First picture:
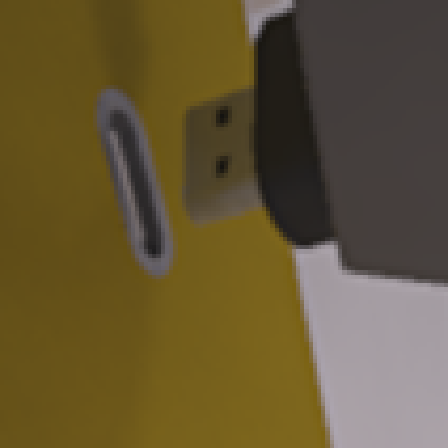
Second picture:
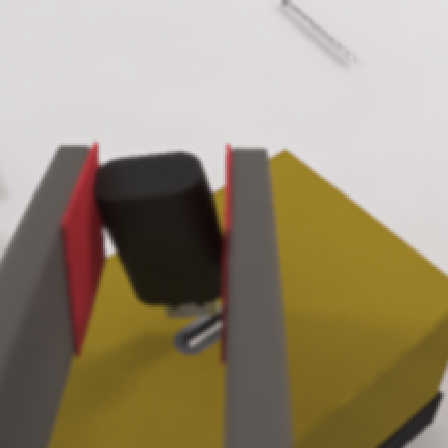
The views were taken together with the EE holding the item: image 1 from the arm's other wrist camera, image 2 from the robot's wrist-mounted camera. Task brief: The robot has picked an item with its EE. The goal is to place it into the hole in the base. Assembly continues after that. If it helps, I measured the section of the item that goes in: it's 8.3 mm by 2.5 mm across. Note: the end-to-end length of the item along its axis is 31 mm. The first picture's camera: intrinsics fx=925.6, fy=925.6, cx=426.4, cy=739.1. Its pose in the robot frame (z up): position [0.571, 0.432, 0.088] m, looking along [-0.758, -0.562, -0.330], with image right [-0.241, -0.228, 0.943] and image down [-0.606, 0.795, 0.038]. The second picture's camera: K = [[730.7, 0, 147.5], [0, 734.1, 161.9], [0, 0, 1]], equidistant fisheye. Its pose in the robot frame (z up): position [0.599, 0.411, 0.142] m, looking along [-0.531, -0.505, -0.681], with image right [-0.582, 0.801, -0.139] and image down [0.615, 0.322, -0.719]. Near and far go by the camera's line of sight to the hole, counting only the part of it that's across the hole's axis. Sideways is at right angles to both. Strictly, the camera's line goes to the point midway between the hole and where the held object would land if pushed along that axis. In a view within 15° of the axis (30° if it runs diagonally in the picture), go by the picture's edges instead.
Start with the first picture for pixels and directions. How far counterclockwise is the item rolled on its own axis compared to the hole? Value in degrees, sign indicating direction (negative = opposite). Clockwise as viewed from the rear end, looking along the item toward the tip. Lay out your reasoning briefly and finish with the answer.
Across its tip, its midline runs from (191, 222) to (193, 114)
Matched to the hole, that would run from (212, 233) to (170, 98)
So it's rolled about 39° clockwise
Final answer: -39

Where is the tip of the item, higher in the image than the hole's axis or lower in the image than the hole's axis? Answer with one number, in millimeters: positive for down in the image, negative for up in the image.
-0.5

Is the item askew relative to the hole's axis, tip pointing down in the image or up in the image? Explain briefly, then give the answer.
Tip at (192, 167)
10 mm back along its center line: (320, 125)
If it were straight, that would be at (322, 142)
The difference has a component of 17.1 px up in the image
At about 18.29 px/mm, that's 17.1 / 18.29 = 0.9 mm
Its rear end leans asin(0.9 / 10) = 5° that way, so its tip points down in the image
Final answer: down

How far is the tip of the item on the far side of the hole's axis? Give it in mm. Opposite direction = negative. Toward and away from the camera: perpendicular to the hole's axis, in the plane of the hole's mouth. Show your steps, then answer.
The first picture: tip at (192, 167), hole at (136, 186)
The second picture: tip at (192, 310), hole at (206, 330)
Let g be the gap along the axis, d the offset away from the first picture's camera, and s the offset downward in the first picture
s ≈ -0.5 mm
In the first picture it looks 4.0 mm out along the axis: 0.84 g + 0.54 d = 4.0
In the second picture it looks -1.7 mm across the axis (right is positive): -0.53 d + 0.85 s = -1.7
Solving: g = 3.2 mm, d = 2.4 mm
Final answer: 2.4
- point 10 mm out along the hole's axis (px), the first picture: (265, 161)
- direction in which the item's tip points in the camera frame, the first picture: [-0.93, 0.06, 0.36]
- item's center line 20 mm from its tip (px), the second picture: (164, 229)
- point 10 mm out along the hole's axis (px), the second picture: (200, 292)
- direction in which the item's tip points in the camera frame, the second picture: [0.23, 0.69, 0.69]
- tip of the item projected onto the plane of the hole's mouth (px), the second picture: (194, 322)
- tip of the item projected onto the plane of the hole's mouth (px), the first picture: (153, 175)

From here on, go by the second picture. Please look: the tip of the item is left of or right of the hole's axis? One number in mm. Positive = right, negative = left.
-1.6

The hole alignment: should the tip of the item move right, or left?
right
